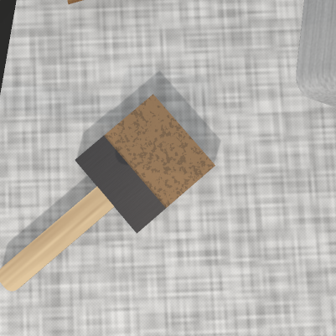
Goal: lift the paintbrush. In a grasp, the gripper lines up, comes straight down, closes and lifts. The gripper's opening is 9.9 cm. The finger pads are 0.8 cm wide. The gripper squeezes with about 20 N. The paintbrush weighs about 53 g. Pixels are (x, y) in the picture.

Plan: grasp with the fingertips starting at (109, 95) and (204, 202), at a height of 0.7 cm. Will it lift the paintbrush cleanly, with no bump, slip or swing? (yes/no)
yes
